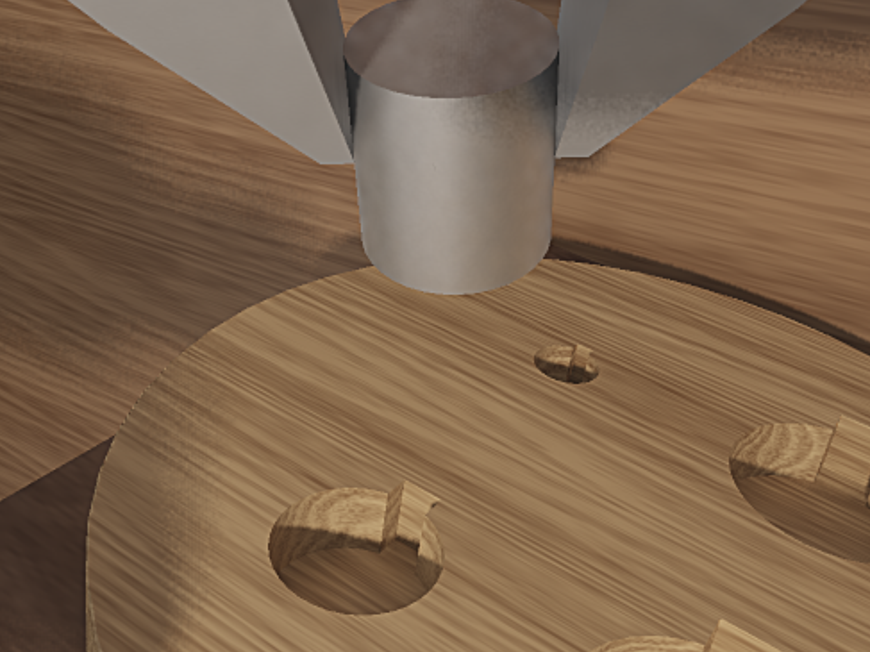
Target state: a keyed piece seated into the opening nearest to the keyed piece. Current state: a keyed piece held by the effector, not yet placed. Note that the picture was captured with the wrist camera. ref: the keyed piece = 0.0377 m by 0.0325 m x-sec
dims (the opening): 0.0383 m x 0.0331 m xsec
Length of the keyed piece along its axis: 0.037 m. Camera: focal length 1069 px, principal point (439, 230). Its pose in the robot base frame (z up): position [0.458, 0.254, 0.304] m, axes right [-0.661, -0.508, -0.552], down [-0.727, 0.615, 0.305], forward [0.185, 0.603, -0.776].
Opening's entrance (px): (357, 547)
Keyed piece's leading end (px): (456, 230)
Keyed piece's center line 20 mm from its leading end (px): (453, 133)
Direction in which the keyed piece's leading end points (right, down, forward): [0.03, 0.78, 0.63]
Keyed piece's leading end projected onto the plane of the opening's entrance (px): (411, 510)
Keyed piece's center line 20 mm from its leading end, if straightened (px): (473, 122)
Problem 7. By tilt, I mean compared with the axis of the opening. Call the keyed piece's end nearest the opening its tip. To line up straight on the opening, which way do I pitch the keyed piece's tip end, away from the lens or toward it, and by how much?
Toward the lens, 13°
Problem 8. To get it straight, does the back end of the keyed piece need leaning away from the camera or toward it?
Away from the camera
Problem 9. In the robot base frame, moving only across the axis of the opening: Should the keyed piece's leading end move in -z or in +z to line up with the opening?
+z
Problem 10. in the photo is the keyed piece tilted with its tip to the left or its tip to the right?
right
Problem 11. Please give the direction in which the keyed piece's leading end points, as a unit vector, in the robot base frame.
[-0.47, 0.84, -0.27]
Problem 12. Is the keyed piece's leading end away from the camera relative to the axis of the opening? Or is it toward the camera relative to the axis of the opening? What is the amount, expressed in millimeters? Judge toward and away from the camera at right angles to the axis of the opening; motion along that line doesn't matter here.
12 mm away
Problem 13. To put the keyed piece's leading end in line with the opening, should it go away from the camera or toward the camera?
Toward
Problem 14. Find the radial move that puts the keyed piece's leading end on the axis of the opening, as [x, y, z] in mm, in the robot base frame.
[1.7, 0.9, 15.1]
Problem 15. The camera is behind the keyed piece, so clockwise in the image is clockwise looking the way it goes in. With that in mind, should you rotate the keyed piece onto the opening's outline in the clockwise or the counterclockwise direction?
Rotate it in the clockwise direction.
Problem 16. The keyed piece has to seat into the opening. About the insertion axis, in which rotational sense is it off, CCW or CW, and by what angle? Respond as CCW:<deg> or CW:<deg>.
CCW:35
